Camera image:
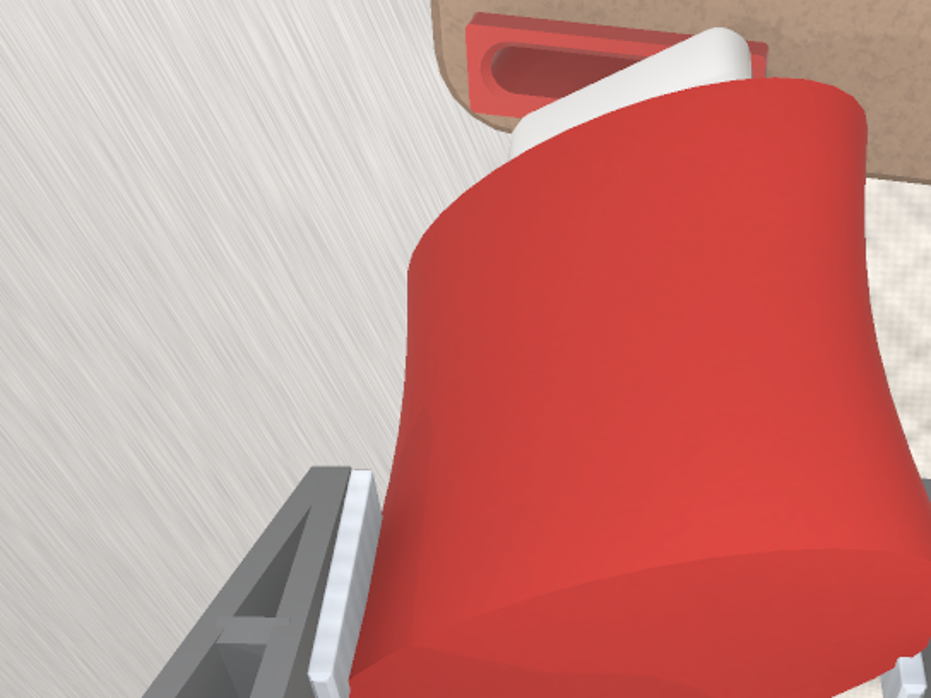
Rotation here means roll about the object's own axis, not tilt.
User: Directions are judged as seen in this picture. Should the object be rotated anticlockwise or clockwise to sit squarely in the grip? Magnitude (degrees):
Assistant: clockwise, 29°
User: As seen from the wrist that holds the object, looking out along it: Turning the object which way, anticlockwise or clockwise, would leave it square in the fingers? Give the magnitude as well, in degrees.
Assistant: clockwise, 29°
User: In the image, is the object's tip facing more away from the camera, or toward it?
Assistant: away
